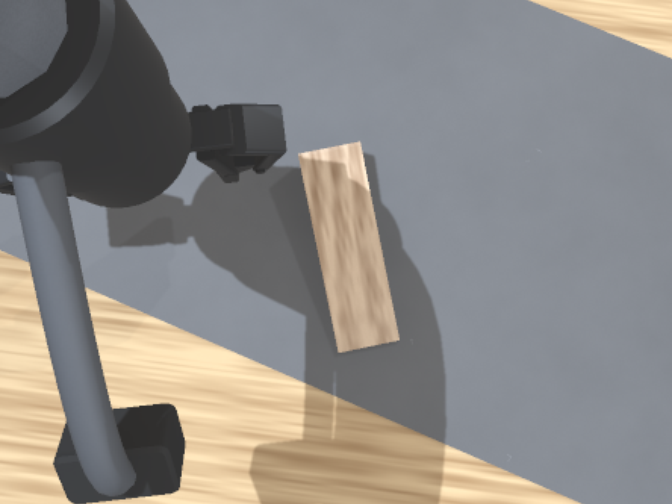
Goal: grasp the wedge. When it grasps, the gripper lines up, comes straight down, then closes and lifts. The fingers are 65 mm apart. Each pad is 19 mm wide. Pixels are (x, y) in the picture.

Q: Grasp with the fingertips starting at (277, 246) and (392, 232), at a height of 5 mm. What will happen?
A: It's held firmly, and lifts cleanly.
